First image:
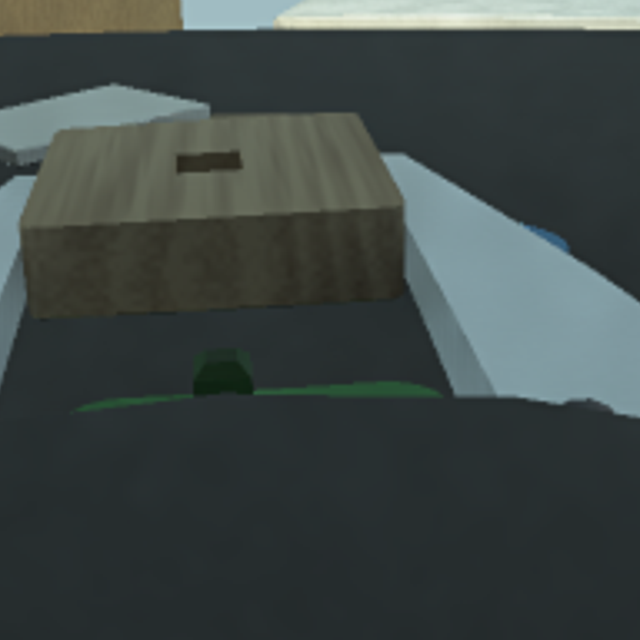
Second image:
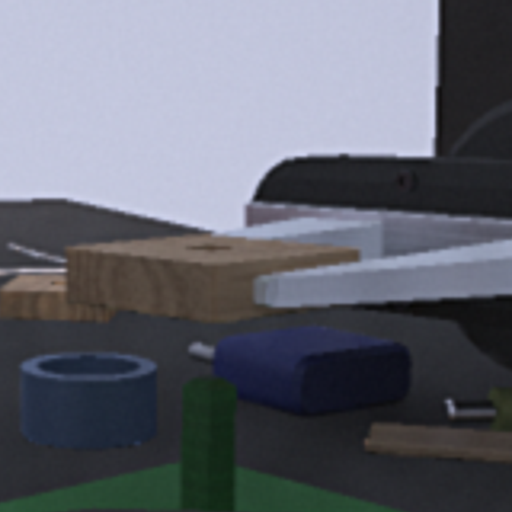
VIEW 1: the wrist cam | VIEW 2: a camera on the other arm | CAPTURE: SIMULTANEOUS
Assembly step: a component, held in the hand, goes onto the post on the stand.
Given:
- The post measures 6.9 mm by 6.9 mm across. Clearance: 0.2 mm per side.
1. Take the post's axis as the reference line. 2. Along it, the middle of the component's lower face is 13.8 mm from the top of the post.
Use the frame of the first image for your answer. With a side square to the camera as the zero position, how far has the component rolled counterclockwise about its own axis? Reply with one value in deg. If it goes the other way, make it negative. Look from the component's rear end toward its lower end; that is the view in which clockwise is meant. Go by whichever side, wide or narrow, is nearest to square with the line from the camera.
0
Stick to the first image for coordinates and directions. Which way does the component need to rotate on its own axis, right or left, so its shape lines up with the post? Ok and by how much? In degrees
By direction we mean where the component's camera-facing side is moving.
left, 1°
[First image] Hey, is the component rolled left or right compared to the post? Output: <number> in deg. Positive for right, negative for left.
+1
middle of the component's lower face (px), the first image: (213, 244)
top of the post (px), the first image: (221, 355)
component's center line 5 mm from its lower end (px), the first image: (211, 203)
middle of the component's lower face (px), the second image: (209, 302)
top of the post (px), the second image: (209, 377)
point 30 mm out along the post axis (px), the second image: (210, 212)
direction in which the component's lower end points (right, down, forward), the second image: [0.01, 0.99, 0.13]
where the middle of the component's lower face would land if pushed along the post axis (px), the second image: (209, 377)
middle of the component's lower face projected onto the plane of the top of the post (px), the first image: (221, 355)
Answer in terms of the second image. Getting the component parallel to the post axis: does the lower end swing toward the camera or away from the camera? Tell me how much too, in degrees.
away, 1°
